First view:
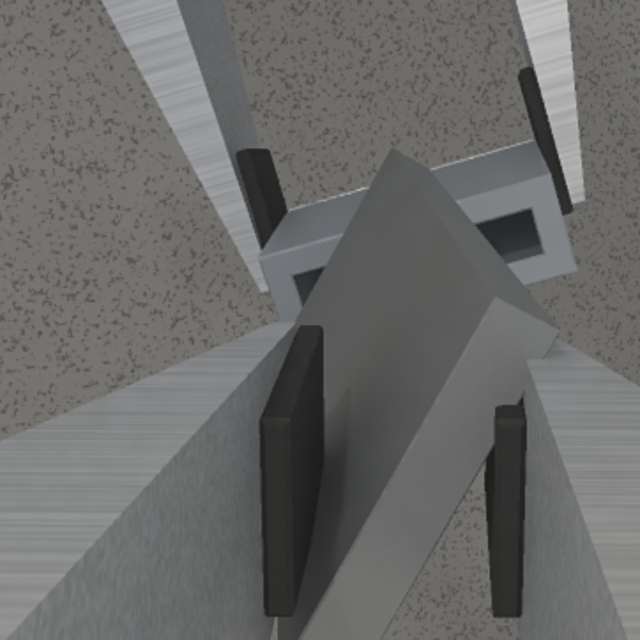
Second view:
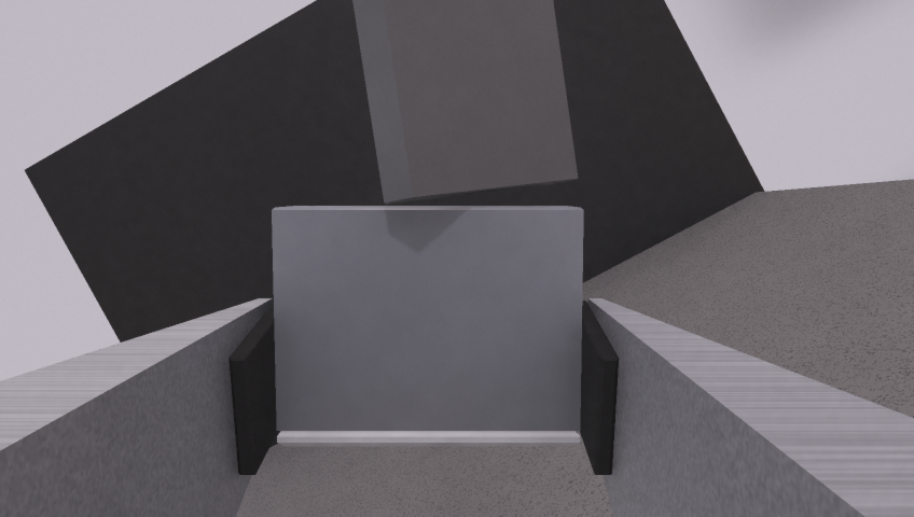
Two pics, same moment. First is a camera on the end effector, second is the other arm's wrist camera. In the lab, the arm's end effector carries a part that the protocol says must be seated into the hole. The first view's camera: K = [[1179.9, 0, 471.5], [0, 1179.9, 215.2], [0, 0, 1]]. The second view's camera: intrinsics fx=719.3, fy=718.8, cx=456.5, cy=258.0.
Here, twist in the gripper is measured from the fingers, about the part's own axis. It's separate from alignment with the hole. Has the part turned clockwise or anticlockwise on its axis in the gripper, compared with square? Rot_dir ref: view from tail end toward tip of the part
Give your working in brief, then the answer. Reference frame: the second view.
Across its tip, its midline runs from (475, 193) to (505, 187)
Square in the fingers, that would run from (470, 193) to (510, 187)
So it's rolled about 29° clockwise
Answer: clockwise
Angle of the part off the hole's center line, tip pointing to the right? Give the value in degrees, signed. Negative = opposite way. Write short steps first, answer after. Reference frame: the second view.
Tip at (490, 190)
20 mm back along its center line: (471, 59)
If it were straight, that would be at (490, 57)
The difference has a component of 19.7 px to the left
At about 6.62 px/mm, that's 19.7 / 6.62 = 3.0 mm
Its tail end leans asin(3.0 / 20) = 9° that way, so its tip points to the right
Answer: +9
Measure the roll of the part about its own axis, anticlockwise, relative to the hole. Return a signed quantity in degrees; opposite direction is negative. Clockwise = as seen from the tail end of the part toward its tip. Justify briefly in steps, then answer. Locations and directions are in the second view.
Across its tip, its midline runs from (475, 193) to (505, 187)
Matched to the hole, that would run from (489, 191) to (491, 189)
So it's rolled about 44° anticlockwise
Answer: +44
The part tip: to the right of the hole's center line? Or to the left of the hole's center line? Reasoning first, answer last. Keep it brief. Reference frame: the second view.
Tip at (490, 190), hole at (429, 206)
Gap along the axis ≈ 2.5 mm
Pushed straight in, it lands at (490, 206)
Its miss has a component of 60.6 px to the right
Scale that way ≈ 6.42 px/mm
Offset = 60.6 / 6.42 = 9.4 mm
Answer: right
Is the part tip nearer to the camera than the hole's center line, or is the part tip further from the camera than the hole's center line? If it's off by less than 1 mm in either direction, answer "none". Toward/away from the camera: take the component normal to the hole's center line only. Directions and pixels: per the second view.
nearer
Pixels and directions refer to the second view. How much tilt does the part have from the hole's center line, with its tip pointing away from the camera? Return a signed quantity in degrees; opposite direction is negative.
-2
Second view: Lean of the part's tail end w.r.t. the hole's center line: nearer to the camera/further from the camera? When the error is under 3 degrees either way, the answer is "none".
none
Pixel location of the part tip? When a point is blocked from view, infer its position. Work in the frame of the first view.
(350, 264)
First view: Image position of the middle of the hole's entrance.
(418, 265)
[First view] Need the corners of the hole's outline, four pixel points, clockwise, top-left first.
(292, 276), (531, 208), (544, 254), (307, 321)
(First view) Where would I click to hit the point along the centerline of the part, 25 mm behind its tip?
(363, 311)
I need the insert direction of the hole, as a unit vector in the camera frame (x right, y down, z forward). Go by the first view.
[-0.02, -0.21, 0.98]
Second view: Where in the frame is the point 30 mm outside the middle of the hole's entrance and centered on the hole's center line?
(429, 11)
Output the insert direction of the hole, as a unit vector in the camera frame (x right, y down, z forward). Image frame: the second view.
[0.00, 1.00, 0.09]
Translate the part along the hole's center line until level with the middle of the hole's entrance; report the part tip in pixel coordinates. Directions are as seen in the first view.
(351, 260)
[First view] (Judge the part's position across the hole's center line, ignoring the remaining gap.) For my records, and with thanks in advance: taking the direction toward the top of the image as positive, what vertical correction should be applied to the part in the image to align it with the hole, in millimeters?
-0.8 mm
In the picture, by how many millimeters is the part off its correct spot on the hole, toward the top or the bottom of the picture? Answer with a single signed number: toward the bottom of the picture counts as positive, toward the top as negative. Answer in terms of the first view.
-0.8 mm
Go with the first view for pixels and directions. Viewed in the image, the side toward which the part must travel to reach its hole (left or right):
Right
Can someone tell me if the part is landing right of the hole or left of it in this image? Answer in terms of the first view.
It's landing left of it.
